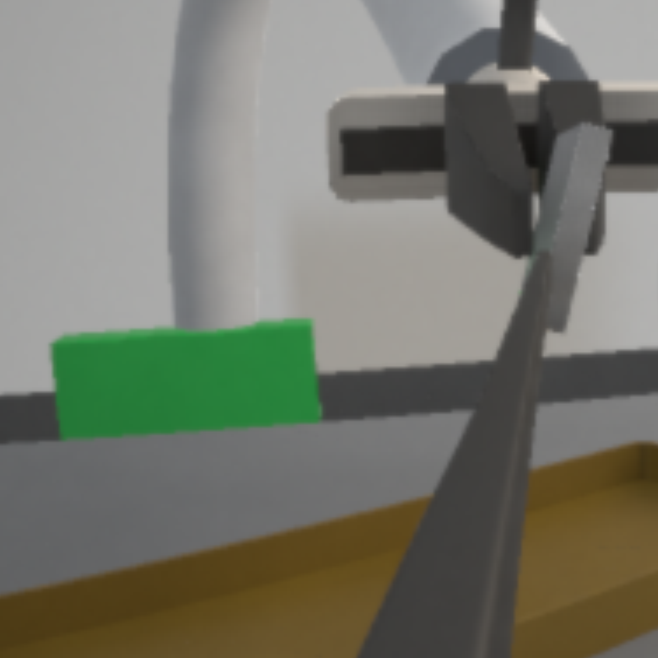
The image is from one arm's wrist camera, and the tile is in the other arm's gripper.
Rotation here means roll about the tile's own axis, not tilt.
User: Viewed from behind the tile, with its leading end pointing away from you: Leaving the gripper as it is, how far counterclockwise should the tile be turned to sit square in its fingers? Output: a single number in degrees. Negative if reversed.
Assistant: -15
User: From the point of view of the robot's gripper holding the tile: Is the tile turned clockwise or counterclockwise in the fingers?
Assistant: Counterclockwise
